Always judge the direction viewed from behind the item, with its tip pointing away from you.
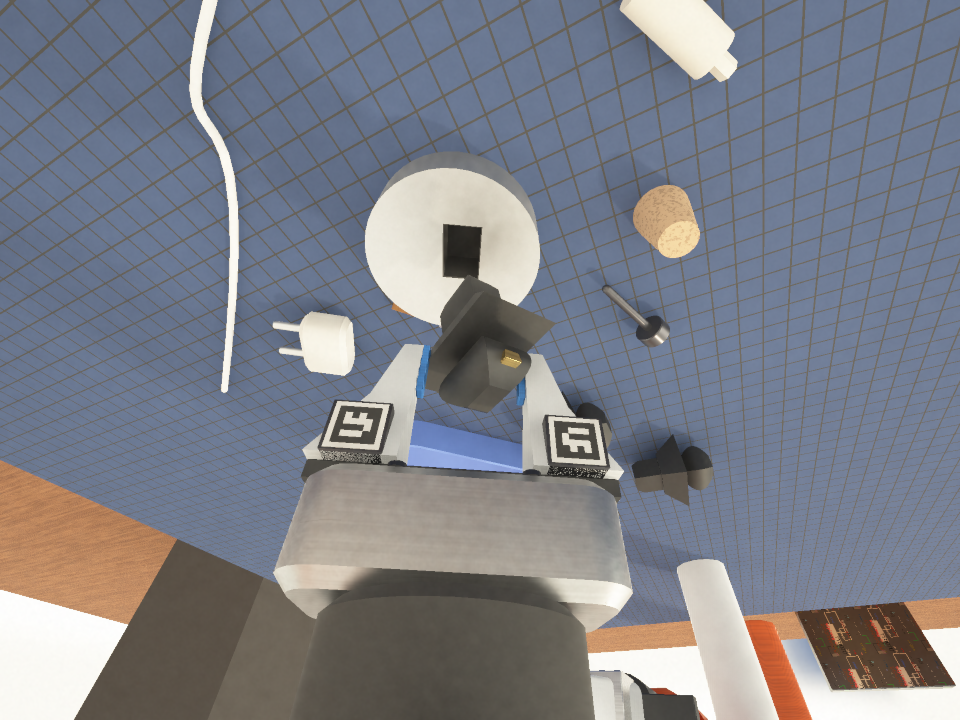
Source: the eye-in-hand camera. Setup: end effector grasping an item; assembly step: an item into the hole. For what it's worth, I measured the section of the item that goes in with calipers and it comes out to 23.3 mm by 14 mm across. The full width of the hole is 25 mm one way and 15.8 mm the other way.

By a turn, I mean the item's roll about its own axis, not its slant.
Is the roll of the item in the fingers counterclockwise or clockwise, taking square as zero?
Clockwise
